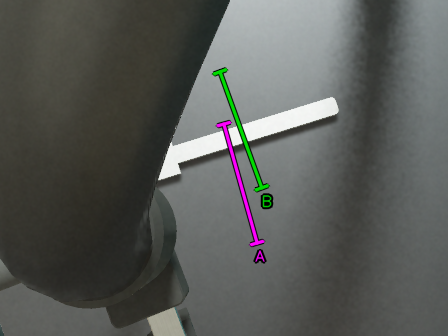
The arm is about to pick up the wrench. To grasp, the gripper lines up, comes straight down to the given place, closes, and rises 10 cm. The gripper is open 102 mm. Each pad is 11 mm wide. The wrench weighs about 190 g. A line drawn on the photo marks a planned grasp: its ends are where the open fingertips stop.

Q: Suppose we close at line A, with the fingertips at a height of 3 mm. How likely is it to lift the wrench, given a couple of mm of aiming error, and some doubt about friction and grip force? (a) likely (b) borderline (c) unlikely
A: a
